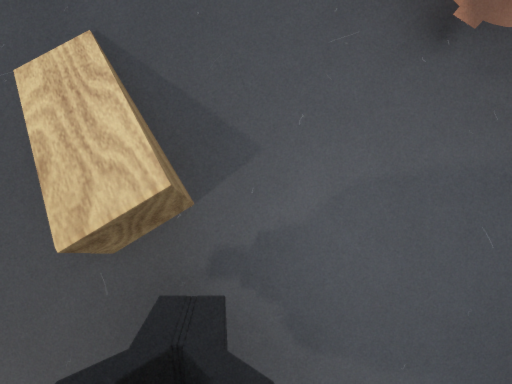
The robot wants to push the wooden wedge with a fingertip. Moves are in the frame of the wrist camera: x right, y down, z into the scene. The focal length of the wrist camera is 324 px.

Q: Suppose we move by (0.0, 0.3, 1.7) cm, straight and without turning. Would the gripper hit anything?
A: No.
